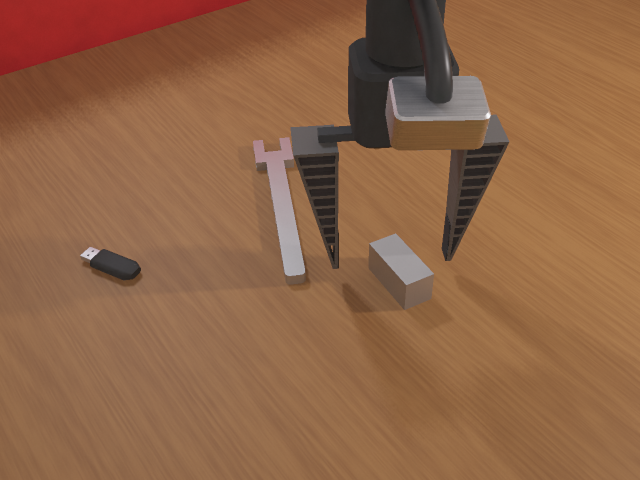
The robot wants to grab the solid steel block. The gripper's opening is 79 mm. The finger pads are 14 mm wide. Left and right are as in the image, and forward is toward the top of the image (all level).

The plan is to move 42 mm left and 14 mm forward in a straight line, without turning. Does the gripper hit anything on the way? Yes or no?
Yes
